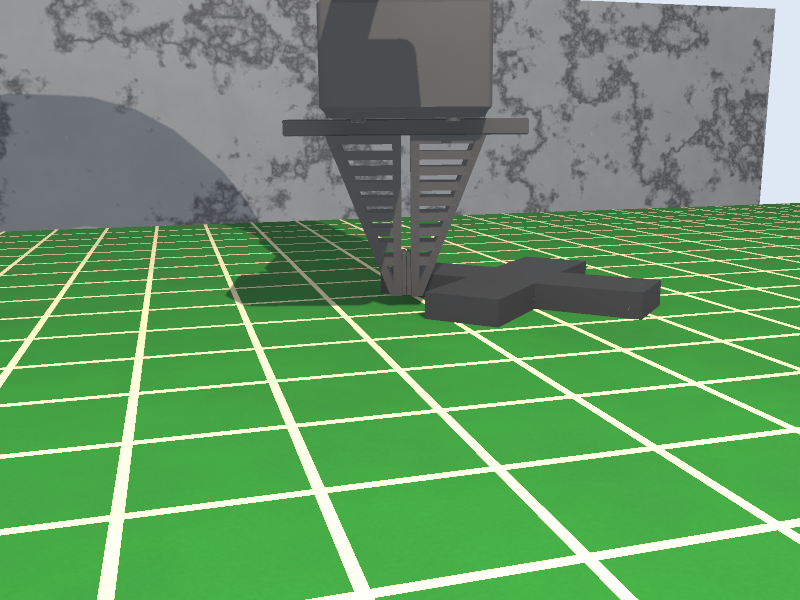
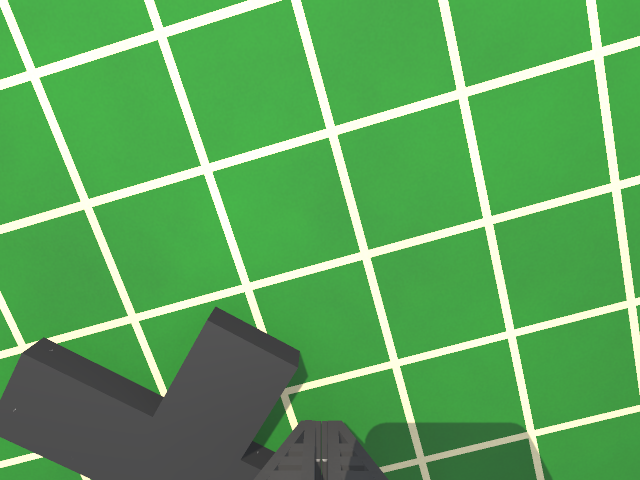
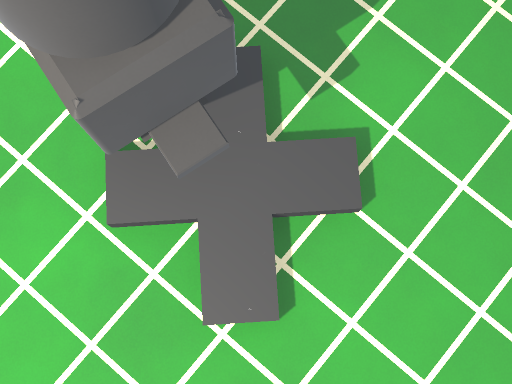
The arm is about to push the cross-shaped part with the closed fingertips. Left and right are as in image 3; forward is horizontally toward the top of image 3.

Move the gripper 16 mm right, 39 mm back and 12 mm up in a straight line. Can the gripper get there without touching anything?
No.
